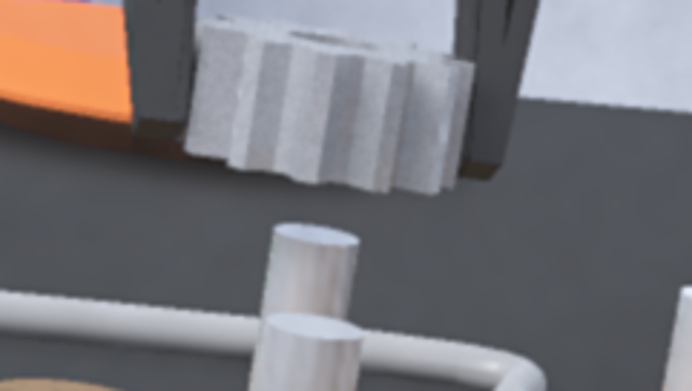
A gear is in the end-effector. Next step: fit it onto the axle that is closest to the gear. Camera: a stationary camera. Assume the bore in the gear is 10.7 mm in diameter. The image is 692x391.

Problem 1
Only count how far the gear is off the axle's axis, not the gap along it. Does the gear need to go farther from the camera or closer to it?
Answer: Farther from the camera, by 2.8 mm.
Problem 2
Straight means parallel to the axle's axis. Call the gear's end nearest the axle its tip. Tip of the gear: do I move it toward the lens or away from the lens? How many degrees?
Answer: Away from the lens, 2°
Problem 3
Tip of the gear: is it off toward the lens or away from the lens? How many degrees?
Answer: Toward the lens, 2°
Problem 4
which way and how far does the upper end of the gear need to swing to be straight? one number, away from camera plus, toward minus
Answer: -2°
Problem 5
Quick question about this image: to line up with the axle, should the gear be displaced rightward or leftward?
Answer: It should be displaced rightward.
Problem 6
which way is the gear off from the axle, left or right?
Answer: left
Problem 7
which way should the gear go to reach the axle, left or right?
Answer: right
